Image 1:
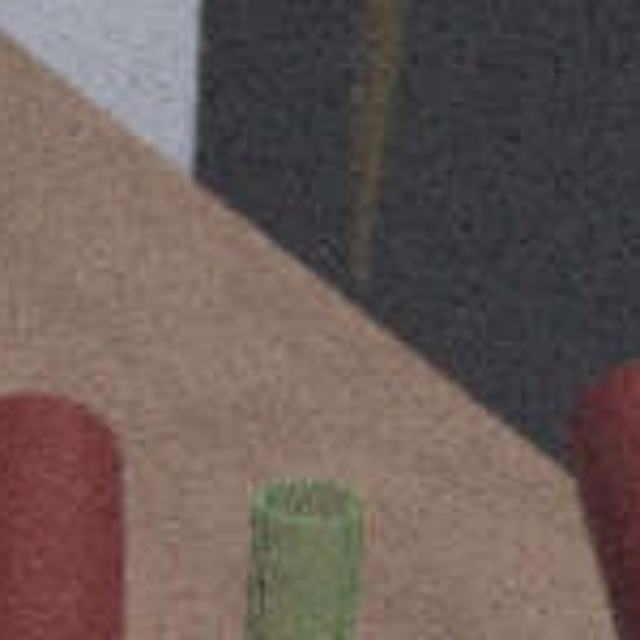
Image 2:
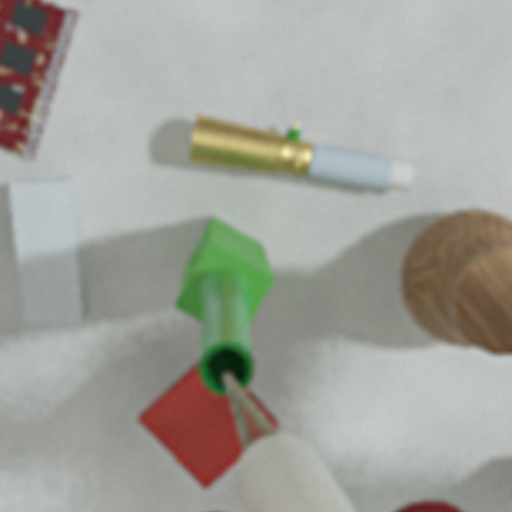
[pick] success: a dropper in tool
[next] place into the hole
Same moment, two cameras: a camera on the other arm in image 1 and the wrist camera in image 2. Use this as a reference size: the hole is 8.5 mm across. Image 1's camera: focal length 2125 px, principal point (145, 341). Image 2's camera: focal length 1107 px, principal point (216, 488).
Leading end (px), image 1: (357, 282)
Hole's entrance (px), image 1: (308, 500)
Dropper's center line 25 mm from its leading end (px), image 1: (379, 36)
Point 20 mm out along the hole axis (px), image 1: (321, 313)
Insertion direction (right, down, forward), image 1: [-0.03, 0.93, 0.37]
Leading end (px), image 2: (227, 377)
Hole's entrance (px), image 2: (226, 368)
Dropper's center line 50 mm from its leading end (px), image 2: (273, 466)
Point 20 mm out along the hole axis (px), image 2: (226, 391)
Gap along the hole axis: 23.1 mm
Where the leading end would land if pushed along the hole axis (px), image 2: (226, 352)
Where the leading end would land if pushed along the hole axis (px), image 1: (340, 497)

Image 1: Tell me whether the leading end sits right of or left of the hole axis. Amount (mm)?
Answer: Right, 3.2 mm

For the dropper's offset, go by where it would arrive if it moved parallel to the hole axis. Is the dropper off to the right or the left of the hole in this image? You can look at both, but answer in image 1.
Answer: The right

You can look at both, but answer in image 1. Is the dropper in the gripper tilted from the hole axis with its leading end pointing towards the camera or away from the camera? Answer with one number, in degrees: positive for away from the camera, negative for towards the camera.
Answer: 7

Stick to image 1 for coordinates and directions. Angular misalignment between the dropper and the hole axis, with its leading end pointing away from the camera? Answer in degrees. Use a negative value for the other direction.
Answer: 7

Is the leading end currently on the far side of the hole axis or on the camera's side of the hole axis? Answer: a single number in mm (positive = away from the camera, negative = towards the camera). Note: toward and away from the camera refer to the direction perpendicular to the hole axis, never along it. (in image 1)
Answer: 1.1

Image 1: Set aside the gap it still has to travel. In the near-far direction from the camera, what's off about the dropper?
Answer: It's too far from the camera.
